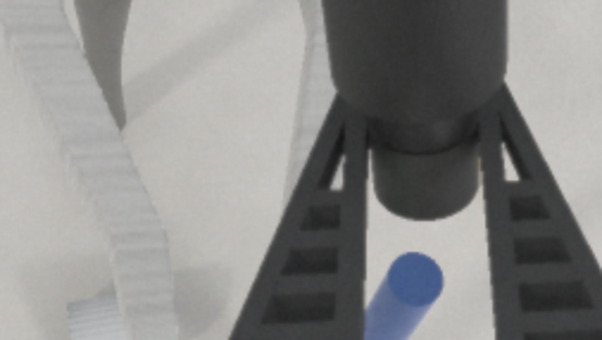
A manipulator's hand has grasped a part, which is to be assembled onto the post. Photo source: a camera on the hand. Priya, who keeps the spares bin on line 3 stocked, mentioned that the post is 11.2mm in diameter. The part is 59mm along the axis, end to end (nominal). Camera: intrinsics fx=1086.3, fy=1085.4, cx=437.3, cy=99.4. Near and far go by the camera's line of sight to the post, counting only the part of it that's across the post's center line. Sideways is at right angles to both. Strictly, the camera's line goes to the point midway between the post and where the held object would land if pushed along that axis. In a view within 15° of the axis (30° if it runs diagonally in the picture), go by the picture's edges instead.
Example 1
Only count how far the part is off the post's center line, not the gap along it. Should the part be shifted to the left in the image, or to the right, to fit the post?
It should be shifted to the right.
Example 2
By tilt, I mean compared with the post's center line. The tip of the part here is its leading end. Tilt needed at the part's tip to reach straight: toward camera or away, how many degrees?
Away, 9°
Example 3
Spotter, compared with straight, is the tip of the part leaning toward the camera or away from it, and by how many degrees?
Toward the camera, 9°
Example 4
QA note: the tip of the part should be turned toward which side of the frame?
Left
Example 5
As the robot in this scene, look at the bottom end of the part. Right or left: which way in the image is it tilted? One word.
right
